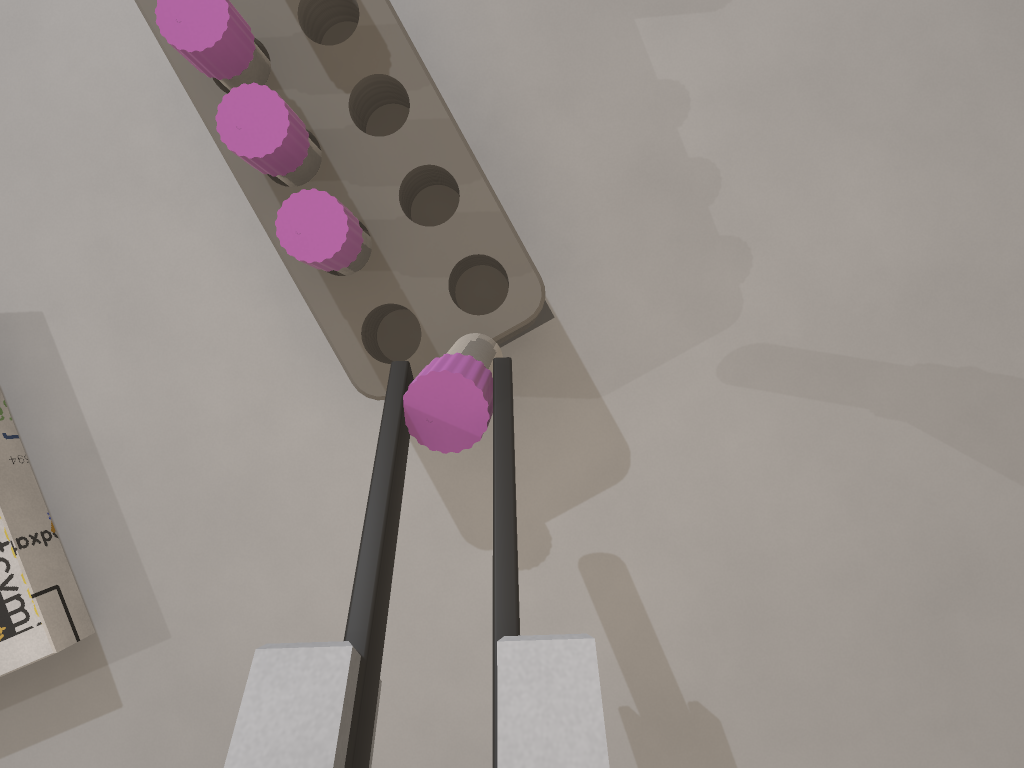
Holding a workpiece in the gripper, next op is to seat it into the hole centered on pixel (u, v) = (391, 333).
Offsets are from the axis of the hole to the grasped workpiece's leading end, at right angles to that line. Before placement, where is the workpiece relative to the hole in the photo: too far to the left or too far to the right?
It's too far to the right.
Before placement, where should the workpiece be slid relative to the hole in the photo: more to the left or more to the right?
It should be slid more to the left.
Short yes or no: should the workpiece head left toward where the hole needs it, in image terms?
Yes
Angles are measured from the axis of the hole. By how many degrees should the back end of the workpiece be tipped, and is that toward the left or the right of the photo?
5°, toward the right.
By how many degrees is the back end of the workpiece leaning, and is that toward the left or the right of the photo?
5°, toward the left.
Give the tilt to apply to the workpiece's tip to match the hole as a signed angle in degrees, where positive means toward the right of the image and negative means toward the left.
-5°
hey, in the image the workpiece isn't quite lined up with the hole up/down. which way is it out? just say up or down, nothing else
down
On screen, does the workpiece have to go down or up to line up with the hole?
Up
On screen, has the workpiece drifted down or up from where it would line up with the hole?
Down
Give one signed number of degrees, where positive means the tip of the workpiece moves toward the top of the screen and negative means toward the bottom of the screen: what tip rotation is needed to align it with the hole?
-16
